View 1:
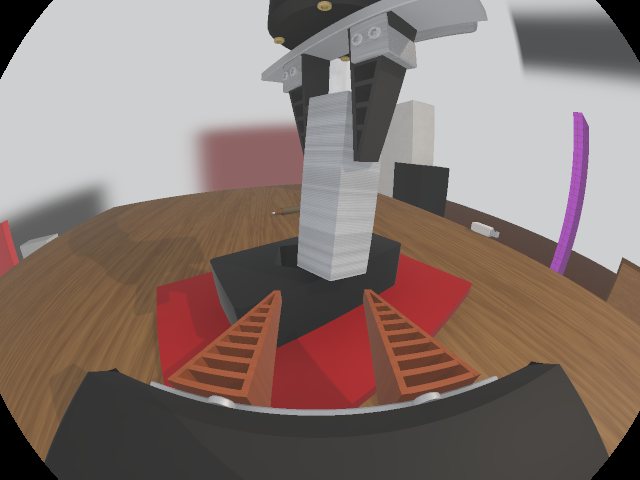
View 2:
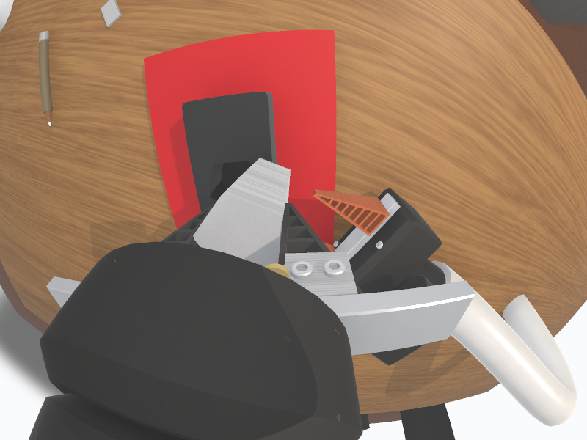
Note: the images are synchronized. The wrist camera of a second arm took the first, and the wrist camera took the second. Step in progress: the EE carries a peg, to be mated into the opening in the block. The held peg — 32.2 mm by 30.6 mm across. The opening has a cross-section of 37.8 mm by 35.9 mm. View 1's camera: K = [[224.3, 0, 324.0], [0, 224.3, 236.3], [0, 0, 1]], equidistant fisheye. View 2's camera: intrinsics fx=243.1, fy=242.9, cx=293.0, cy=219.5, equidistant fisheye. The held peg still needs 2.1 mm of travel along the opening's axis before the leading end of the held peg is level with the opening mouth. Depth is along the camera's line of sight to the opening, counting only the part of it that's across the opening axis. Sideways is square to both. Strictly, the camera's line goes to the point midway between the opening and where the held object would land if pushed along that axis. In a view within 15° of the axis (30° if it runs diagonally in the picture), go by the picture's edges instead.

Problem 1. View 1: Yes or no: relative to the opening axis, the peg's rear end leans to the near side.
no
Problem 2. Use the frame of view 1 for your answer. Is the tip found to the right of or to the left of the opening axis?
right
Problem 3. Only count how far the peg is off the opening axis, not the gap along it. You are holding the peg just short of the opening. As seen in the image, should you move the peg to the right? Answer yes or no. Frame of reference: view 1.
No
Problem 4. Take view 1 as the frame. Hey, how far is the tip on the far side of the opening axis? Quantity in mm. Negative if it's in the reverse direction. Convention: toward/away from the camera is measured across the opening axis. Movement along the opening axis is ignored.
-17
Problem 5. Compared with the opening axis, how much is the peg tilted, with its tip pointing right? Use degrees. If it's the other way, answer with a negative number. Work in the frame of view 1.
-5
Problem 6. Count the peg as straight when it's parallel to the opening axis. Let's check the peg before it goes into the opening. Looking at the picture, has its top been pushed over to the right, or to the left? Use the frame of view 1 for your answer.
Right
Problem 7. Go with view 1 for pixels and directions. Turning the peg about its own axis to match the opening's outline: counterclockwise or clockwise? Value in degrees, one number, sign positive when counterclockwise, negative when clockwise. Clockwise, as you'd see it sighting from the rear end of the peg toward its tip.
25
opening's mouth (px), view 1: (305, 254)
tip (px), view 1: (332, 265)
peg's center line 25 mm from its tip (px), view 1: (337, 214)
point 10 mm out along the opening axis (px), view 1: (304, 237)
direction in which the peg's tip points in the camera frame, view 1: [-0.08, 0.96, 0.28]
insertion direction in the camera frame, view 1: [0.00, 0.93, 0.36]
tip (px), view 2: (267, 183)
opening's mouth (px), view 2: (234, 186)
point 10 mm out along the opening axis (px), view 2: (230, 192)
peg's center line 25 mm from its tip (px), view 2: (261, 195)
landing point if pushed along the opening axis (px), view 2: (267, 182)
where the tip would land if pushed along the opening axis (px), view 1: (331, 269)
